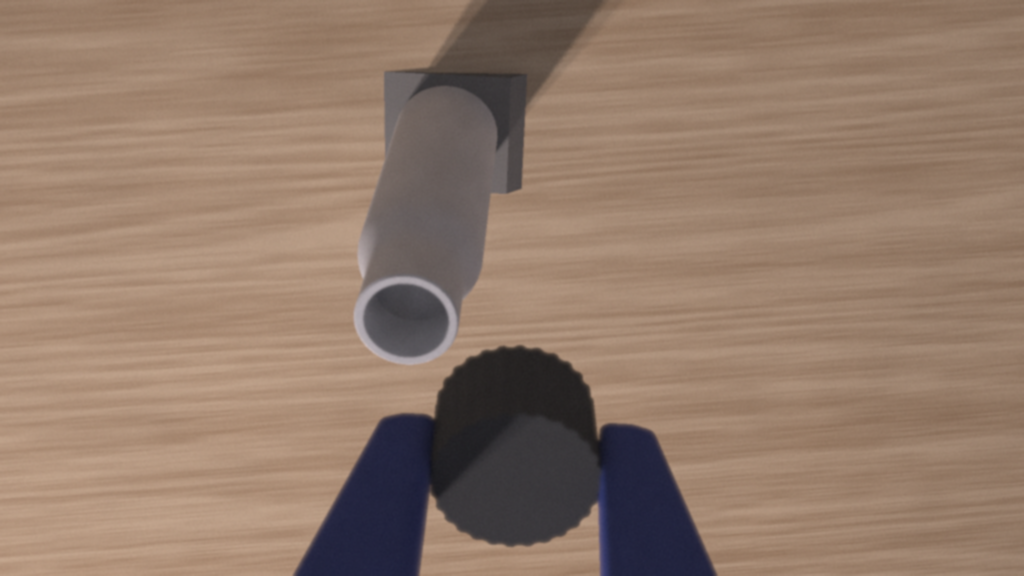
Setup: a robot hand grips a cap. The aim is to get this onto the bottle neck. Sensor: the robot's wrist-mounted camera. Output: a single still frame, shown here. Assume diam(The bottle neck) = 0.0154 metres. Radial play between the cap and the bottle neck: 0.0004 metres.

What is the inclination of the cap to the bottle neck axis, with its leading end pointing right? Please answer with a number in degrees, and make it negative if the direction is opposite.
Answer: -3

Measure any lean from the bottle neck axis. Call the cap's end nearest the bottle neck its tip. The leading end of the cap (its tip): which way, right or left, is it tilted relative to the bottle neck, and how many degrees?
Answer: Left, 3°

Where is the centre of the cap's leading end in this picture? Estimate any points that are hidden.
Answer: (514, 411)

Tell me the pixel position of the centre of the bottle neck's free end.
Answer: (406, 321)

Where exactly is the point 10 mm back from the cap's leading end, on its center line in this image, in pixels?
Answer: (515, 460)

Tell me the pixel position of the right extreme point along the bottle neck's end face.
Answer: (458, 328)

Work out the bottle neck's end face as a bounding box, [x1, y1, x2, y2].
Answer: [353, 275, 458, 365]

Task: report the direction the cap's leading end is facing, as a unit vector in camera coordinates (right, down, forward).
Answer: [-0.01, -0.51, 0.86]

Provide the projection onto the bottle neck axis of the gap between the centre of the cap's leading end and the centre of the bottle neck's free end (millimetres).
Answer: 22.0 mm

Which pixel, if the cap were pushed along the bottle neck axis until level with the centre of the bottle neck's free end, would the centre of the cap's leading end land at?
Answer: (519, 323)
